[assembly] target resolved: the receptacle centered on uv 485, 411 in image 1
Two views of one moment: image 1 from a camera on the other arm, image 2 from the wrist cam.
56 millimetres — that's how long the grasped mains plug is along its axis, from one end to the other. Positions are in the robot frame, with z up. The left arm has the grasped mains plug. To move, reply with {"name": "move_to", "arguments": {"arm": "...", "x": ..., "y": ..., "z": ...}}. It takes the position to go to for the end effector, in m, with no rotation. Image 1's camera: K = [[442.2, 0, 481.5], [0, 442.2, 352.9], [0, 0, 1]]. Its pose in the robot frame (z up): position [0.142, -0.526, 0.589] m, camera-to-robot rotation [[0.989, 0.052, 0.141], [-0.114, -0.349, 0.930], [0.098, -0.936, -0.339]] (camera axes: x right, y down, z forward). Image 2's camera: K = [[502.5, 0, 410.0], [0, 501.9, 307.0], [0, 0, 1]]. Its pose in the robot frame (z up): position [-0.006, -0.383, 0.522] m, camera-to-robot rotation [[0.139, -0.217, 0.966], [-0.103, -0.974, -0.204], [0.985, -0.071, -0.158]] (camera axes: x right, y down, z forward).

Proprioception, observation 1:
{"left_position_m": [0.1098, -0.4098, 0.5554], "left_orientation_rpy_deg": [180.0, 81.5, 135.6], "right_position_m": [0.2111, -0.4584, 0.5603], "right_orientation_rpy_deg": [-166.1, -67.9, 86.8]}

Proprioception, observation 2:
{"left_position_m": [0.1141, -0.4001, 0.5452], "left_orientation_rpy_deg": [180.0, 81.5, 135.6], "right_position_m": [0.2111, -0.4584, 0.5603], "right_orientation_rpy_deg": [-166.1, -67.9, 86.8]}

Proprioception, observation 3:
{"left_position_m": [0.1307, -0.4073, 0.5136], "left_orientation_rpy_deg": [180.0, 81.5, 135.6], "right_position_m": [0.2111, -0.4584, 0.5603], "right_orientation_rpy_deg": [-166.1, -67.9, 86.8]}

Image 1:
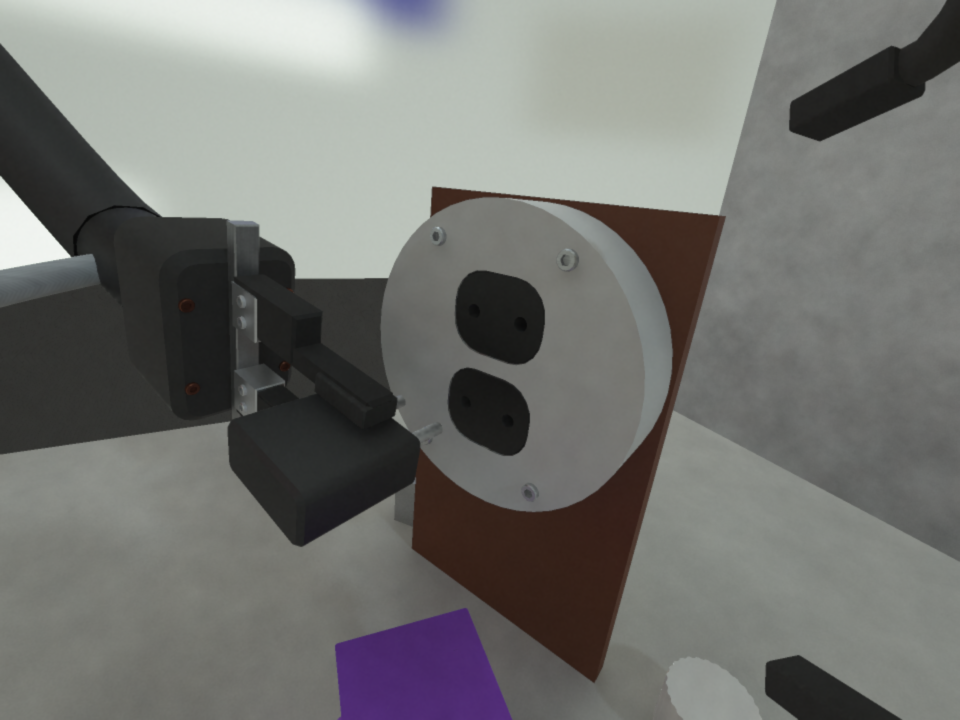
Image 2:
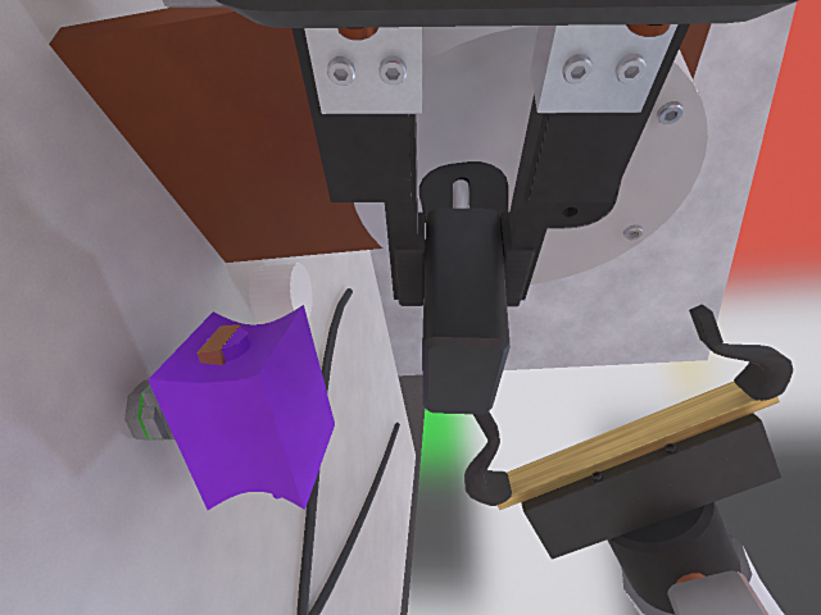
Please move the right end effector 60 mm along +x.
{"name": "move_to", "arguments": {"arm": "right", "x": 0.2711, "y": -0.4584, "z": 0.5603}}
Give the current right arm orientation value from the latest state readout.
[-166.1, -67.9, 86.8]
